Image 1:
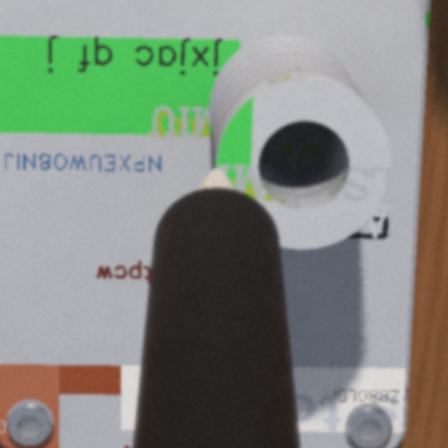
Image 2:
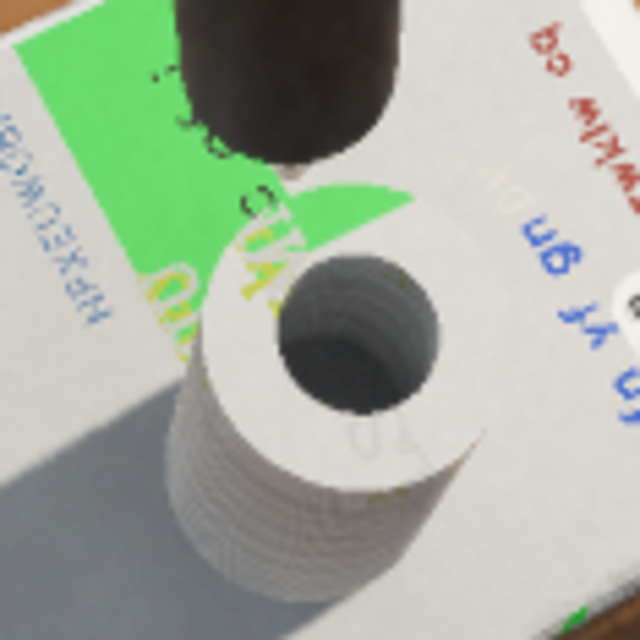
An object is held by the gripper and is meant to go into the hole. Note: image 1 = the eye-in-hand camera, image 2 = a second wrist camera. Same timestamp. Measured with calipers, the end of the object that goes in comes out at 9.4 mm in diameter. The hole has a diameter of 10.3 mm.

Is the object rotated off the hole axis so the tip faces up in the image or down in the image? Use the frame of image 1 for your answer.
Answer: Up

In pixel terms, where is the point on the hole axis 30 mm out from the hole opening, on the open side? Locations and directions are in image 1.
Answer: [330, 239]

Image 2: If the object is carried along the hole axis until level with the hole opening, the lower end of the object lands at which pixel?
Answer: [280, 197]

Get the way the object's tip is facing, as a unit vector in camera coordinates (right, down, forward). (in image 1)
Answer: [0.00, -0.35, 0.94]

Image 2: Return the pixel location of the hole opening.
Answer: [358, 333]

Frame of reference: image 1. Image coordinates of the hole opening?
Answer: [304, 165]

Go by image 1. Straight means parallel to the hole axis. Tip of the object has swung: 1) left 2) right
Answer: 2

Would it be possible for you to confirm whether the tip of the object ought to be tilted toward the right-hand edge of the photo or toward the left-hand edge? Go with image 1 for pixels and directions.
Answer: It ought to be tilted toward the left-hand edge.

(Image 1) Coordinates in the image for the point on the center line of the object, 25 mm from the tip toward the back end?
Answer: [216, 268]

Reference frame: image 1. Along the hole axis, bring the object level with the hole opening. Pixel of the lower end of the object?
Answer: [215, 164]

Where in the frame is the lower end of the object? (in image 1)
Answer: [216, 176]

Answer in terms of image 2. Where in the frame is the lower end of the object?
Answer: [290, 166]

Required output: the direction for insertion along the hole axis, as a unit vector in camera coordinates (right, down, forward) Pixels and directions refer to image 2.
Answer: [-0.11, 0.45, 0.89]

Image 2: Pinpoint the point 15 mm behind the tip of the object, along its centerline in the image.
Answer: [289, 88]

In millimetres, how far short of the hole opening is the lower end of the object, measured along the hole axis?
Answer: 5.9 mm
